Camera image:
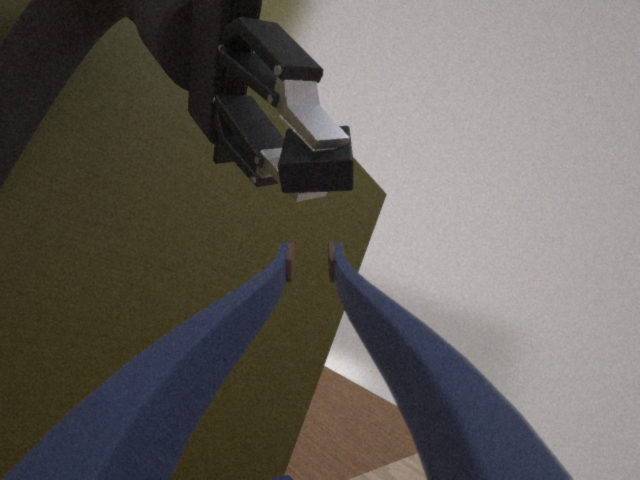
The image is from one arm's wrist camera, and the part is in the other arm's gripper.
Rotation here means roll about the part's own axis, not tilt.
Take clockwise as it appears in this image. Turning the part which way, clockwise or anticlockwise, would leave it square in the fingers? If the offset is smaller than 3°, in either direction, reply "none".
clockwise
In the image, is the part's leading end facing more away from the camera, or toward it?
toward
